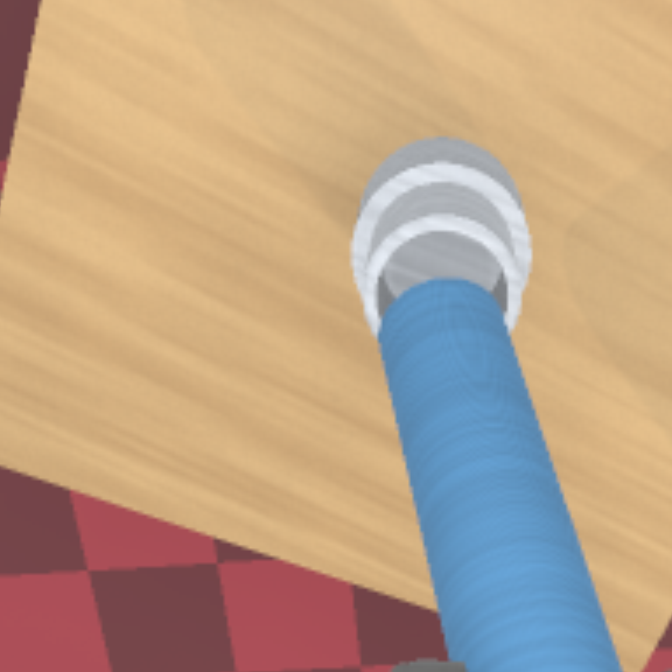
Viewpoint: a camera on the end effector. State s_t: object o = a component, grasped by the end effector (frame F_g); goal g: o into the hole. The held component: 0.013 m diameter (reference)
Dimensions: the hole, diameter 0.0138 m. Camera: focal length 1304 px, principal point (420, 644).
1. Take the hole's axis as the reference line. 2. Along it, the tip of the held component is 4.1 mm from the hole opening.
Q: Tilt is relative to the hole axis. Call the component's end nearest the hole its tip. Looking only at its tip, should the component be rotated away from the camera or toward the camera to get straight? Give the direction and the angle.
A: Away from the camera, 18°
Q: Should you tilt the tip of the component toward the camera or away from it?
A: away
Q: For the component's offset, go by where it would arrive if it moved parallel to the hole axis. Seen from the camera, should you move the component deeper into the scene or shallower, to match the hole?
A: Shallower
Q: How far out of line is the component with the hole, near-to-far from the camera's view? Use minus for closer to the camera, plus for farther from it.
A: +2 mm
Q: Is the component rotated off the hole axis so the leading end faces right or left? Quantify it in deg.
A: Left, 9 degrees
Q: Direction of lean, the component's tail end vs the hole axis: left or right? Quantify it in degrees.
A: Right, 9 degrees
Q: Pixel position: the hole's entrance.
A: (442, 297)
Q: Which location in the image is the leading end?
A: (441, 332)
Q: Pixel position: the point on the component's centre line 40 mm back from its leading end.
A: (520, 618)
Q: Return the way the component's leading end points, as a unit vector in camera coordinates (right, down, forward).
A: [-0.15, -0.74, 0.65]
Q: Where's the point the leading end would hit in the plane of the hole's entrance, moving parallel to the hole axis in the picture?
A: (441, 320)
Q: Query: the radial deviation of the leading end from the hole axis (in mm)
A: 2 mm
